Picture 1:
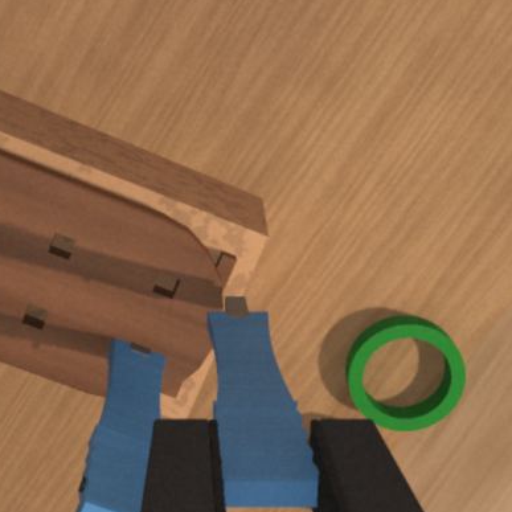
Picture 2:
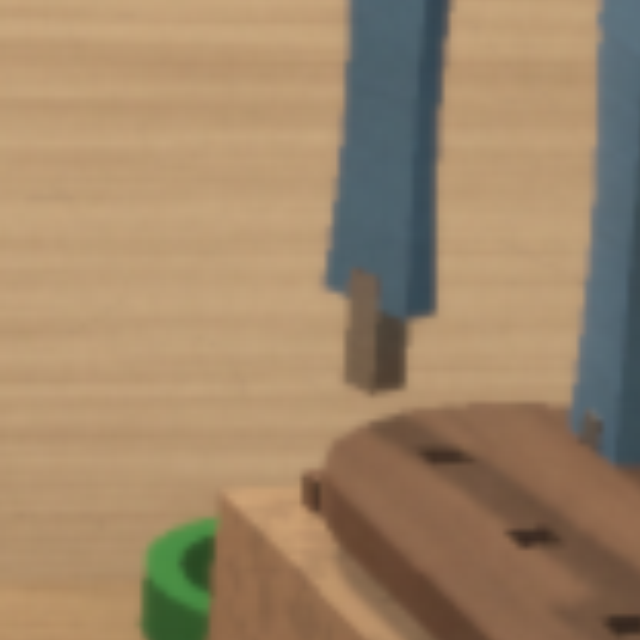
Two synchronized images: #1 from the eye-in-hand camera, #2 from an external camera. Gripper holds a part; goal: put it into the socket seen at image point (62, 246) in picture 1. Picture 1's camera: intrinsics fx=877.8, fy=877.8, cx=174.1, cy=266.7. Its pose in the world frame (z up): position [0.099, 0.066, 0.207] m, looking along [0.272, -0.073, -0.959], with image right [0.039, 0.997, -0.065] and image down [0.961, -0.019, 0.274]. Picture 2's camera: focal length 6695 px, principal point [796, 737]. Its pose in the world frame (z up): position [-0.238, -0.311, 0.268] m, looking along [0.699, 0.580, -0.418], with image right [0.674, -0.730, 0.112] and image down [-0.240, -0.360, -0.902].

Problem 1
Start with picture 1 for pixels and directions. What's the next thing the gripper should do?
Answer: Roll the part 22° clockwise, as seen from its rear end. Move the part 33.4 mm left and 8.1 mm to the near side. Then slide it straight in.
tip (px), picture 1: [234, 305]
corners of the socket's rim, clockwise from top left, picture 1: [55, 232], [76, 240], [68, 260], [47, 252]
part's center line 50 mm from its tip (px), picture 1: [258, 432]
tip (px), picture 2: [373, 386]
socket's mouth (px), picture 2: [534, 537]
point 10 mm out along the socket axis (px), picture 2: [543, 424]
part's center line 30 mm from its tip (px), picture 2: [395, 56]
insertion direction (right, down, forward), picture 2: [-0.08, 0.93, 0.36]
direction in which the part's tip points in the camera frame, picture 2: [-0.08, 0.93, 0.36]
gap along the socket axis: 2.0 mm
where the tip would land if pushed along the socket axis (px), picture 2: [372, 407]
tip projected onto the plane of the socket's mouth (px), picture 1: [234, 302]
